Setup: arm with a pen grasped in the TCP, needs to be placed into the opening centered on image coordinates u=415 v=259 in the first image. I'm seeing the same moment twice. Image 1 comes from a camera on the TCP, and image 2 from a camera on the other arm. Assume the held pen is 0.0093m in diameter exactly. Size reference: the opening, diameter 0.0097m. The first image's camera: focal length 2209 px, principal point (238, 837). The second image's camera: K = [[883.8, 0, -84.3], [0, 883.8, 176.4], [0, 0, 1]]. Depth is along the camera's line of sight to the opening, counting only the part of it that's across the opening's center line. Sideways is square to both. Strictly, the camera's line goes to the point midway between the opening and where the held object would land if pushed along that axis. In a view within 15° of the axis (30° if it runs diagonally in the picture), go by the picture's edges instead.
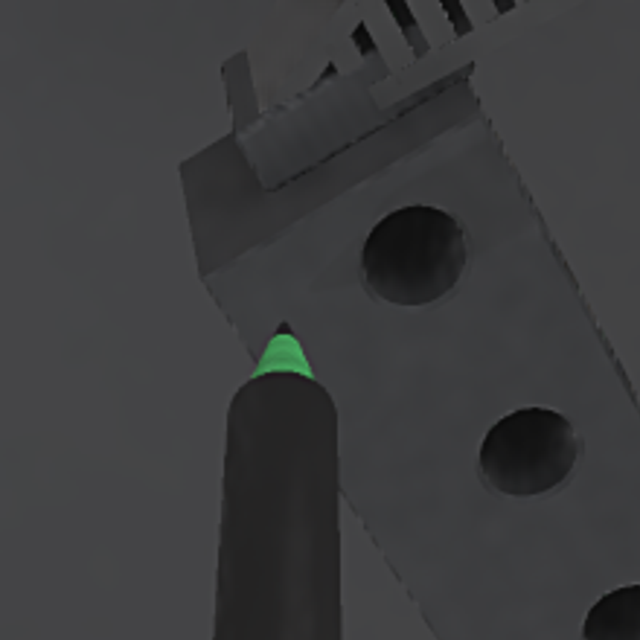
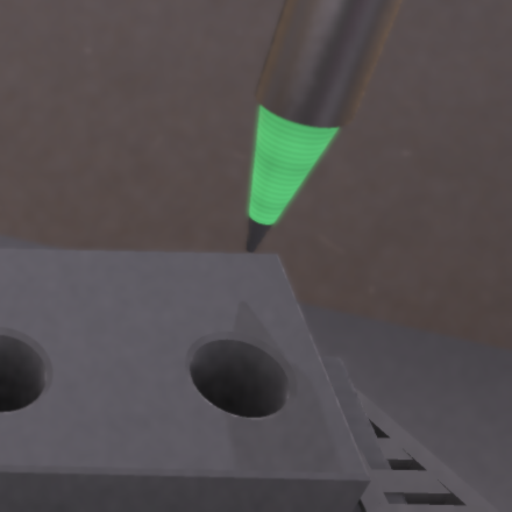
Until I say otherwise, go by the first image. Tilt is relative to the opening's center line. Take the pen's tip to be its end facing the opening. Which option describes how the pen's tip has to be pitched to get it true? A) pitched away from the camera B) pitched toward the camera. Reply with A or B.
B

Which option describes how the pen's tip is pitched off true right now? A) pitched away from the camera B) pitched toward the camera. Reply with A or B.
A

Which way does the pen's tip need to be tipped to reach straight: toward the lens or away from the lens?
Toward the lens, by 2°.

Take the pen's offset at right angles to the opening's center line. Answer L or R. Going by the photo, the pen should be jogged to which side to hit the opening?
R

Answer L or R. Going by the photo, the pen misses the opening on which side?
L

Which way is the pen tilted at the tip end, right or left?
Right

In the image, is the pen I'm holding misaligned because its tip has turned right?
Yes
